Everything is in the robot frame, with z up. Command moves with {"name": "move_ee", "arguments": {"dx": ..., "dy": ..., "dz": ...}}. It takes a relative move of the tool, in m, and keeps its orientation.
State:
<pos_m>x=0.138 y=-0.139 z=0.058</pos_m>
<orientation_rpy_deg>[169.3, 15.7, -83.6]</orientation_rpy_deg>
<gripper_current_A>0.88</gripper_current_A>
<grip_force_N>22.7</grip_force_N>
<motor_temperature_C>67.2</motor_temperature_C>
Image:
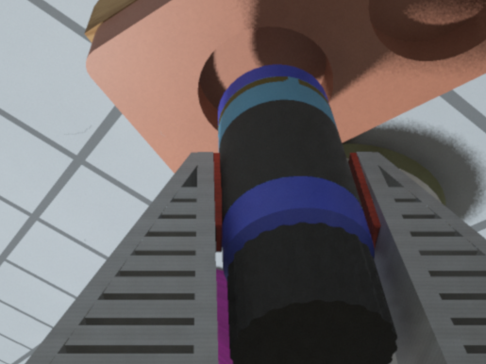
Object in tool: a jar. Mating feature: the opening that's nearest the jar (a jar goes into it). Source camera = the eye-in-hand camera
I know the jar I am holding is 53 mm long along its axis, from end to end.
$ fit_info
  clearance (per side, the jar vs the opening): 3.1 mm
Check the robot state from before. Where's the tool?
x=0.138 y=-0.139 z=0.058
